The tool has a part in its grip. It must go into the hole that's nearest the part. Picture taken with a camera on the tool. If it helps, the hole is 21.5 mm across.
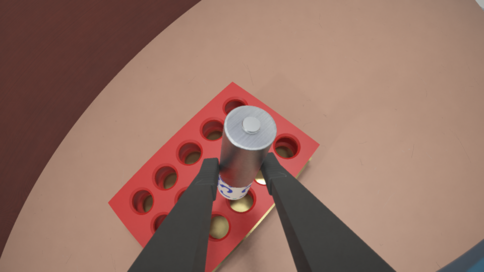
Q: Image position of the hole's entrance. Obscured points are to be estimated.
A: (240, 198)
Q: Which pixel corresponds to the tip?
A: (233, 184)
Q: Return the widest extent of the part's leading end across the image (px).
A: 32 px
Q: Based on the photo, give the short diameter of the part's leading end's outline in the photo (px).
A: 29 px
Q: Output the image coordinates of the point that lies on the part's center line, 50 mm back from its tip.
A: (243, 149)
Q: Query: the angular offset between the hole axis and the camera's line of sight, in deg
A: 9°
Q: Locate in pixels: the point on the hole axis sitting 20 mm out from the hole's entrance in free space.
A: (240, 194)
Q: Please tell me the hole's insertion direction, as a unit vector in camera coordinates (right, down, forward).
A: [0.02, 0.42, 0.91]
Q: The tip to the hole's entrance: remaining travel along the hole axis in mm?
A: Unclear from nearly end-on: roughly 33 to 53 mm. A side view would settle it.
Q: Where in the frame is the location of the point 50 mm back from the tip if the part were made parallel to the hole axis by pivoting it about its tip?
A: (227, 160)
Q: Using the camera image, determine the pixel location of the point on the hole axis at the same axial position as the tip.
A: (239, 189)
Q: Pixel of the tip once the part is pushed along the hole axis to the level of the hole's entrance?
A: (235, 194)
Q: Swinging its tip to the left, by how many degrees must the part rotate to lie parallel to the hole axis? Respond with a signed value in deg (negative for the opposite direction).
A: -9
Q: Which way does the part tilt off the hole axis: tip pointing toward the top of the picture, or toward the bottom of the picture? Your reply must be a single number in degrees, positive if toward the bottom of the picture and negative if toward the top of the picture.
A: 6
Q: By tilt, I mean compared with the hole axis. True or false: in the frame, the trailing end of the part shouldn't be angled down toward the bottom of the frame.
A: False
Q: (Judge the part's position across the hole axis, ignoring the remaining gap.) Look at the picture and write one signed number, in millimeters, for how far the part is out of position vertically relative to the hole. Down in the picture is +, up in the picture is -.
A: -3.3 mm
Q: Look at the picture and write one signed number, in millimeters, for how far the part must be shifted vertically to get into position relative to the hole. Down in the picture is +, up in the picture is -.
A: +3.3 mm
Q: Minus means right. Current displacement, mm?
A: 4.2 mm
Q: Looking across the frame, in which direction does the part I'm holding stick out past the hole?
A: To the left.
